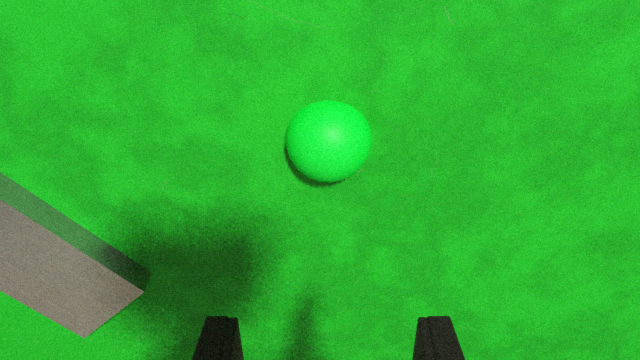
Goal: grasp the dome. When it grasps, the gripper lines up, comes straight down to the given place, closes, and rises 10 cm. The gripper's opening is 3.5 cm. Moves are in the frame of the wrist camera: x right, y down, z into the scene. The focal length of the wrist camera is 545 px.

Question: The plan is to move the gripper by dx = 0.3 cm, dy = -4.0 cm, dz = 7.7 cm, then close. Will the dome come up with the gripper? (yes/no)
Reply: no

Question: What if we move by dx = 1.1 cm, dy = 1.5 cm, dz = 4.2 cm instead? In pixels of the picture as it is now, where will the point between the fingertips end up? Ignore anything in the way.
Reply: [366, 357]
